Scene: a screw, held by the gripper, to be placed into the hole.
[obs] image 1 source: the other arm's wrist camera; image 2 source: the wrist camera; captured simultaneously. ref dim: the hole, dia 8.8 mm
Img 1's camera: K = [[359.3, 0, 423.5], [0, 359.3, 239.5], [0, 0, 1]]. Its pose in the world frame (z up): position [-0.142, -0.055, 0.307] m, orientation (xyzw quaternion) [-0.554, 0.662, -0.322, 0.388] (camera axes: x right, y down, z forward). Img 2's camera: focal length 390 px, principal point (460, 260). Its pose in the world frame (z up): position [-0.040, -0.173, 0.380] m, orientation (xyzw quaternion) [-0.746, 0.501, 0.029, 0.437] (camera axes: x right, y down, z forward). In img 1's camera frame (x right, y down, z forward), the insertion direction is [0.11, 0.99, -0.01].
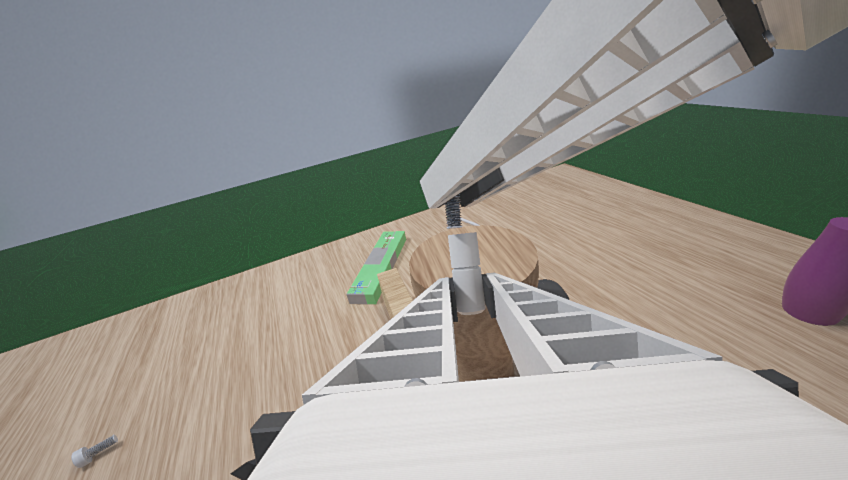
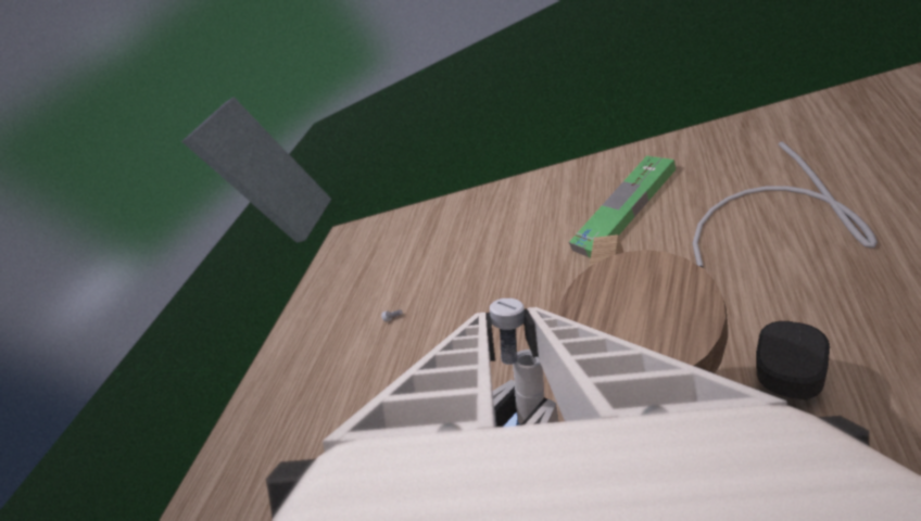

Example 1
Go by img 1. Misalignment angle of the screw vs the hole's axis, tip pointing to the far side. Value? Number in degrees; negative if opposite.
-2
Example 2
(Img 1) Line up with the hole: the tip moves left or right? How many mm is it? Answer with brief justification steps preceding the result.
Tip at (454, 227), hole at (462, 233)
Gap along the axis ≈ 3.0 mm
Pushed straight in, it lands at (455, 234)
Its miss has a component of 7.0 px left
Scale that way ≈ 2.06 px/mm
Offset = 7.0 / 2.06 = 3.4 mm
Final answer: Right, 3.4 mm
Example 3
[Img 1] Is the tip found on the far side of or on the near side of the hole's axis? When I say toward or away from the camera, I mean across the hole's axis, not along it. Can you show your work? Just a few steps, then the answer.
Img 1: tip at (454, 227), hole at (462, 233)
Img 2: tip at (509, 359), hole at (527, 358)
Let g be the gap along the axis, d the offset away from img 1's camera, and s the offset to the right in img 1
s ≈ -3.4 mm
In img 1 it looks 3.2 mm out along the axis: 1.0 g - 0.02 d = 3.2
In img 2 it looks -8.5 mm across the axis (right is positive): 0.66 d + 0.75 s = -8.5
Solving: g = 3.0 mm, d = -9.0 mm
Final answer: Near side
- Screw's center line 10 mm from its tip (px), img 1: (452, 207)
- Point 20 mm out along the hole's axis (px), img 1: (457, 194)
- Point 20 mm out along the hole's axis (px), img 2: (524, 323)
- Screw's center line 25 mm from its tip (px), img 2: (507, 313)
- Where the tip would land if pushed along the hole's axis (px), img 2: (509, 365)
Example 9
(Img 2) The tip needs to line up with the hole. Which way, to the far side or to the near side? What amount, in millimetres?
Far side, 4.4 mm
